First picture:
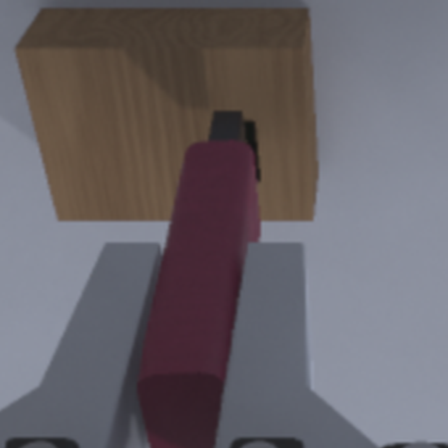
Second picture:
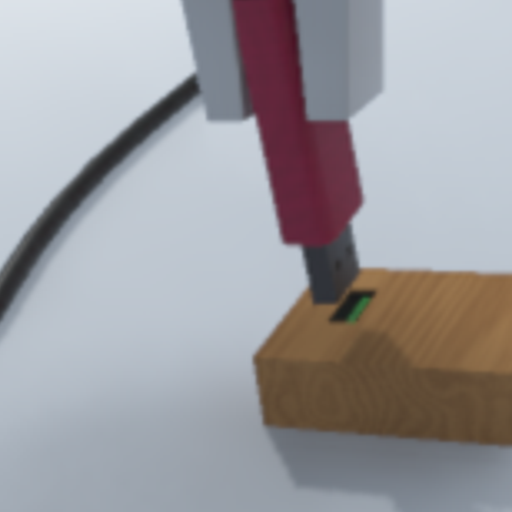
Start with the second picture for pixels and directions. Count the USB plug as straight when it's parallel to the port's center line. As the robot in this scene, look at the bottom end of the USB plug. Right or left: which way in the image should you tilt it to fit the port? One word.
left
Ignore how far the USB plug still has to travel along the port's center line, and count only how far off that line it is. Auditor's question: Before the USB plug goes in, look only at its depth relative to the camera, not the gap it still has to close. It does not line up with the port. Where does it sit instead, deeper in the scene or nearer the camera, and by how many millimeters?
Nearer the camera, 6.1 mm
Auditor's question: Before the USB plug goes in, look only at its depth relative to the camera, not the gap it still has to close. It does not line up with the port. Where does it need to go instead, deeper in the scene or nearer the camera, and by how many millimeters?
Deeper in the scene, 6.1 mm
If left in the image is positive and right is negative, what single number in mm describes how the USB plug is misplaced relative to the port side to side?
+2.2 mm
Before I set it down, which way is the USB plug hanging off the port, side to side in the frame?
Left
